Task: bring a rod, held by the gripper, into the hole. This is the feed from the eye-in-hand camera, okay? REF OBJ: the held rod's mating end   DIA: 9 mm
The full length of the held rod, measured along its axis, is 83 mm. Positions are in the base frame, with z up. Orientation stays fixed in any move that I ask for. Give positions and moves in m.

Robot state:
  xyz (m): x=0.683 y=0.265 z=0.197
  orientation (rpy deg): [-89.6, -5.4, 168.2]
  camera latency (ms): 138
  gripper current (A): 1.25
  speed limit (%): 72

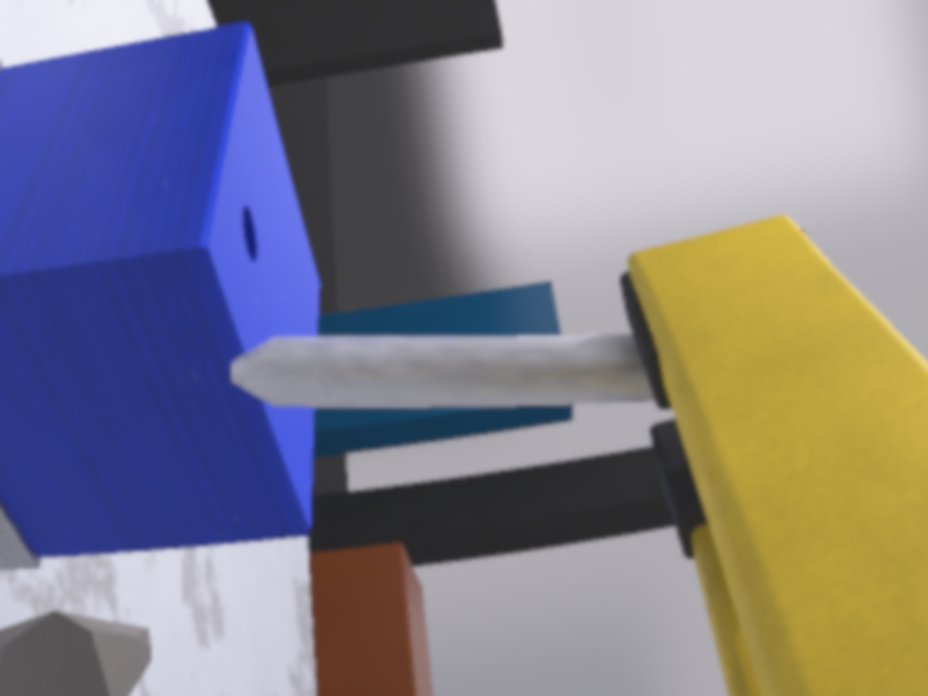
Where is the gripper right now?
x=0.683 y=0.265 z=0.197

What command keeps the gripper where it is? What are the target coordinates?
x=0.683 y=0.265 z=0.197
